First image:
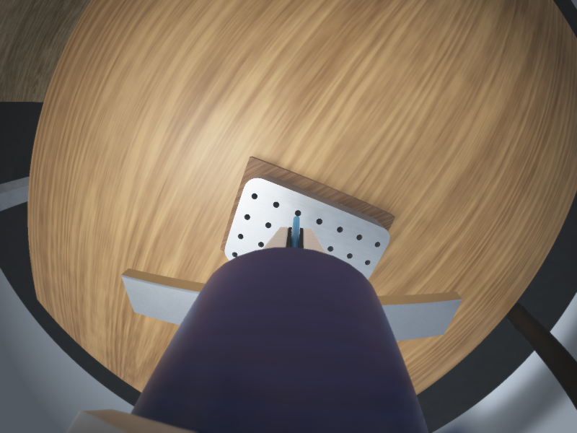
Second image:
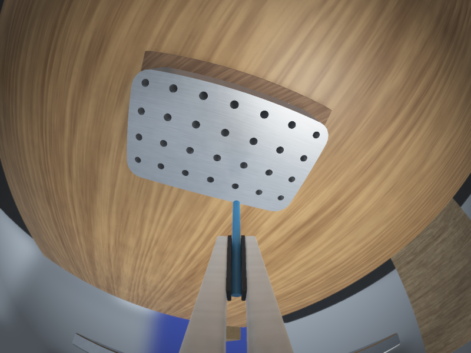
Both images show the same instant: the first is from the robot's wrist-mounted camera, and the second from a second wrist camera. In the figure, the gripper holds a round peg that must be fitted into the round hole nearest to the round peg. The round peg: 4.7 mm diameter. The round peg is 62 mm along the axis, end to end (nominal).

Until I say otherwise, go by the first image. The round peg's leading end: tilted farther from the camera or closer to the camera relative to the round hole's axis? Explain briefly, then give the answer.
If it were straight, the round peg would be seen about 17° from end-on
It's seen about 19° from end-on
Its rear end leans 19 - 17 = 2° farther from the camera, so its leading end points closer to the camera
So: Closer
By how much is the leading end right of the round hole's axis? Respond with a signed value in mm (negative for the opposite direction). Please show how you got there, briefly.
Leading end at (296, 219), round hole at (298, 213)
Gap along the axis ≈ 17.5 mm
Pushed straight in, it lands at (296, 212)
Its miss has a component of 1.1 px left
Scale that way ≈ 1.26 px/mm
Offset = 1.1 / 1.26 = 0.9 mm
So: -0.9
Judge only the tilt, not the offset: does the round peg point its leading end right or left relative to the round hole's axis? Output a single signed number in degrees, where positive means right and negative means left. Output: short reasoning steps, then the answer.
Leading end at (296, 219)
30 mm back along its center line: (295, 235)
If it were straight, that would be at (295, 234)
The difference has a component of 0.2 px left
At about 1.67 px/mm, that's 0.2 / 1.67 = 0.1 mm
Its rear end leans asin(0.1 / 30) = 0° that way
So: 0
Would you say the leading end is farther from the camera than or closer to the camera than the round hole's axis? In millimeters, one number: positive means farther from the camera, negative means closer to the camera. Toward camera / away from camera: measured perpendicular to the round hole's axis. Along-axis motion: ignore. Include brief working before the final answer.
The first image: leading end at (296, 219), round hole at (298, 213)
The second image: leading end at (236, 203), round hole at (235, 186)
Let g be the gap along the axis, d the offset away from the first image's camera, and s the offset to the right in the first image
s ≈ -0.9 mm
In the first image it looks 4.3 mm out along the axis: 0.27 g + 0.96 d + 0.01 s = 4.3
In the second image it looks 11.0 mm out along the axis: 0.61 g - 0.79 d + 0.03 s = 11.0
Solving: g = 17.5 mm, d = -0.4 mm
So: -0.4
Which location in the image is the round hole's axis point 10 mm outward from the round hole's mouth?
(297, 216)
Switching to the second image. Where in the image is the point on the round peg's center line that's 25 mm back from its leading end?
(236, 232)
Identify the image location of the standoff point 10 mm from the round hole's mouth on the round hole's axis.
(235, 195)
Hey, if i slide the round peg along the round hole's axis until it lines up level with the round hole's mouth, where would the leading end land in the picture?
(236, 186)
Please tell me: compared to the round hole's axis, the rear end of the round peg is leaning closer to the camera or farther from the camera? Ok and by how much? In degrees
2° closer
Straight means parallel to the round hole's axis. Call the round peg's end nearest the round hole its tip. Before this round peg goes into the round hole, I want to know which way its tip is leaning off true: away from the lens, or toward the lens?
Away from the lens
